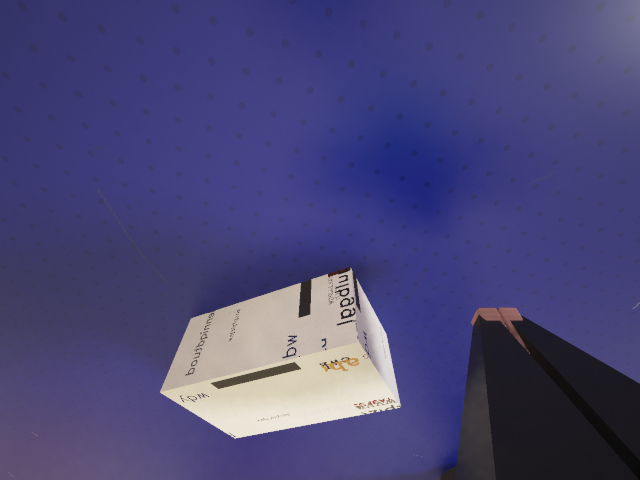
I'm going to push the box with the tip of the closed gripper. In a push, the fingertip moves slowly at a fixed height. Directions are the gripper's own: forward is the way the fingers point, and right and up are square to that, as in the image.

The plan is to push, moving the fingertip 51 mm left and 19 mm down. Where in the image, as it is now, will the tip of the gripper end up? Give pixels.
[327, 349]

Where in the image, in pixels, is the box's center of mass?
[287, 359]

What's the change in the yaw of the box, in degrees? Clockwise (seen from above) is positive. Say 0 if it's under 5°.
-11
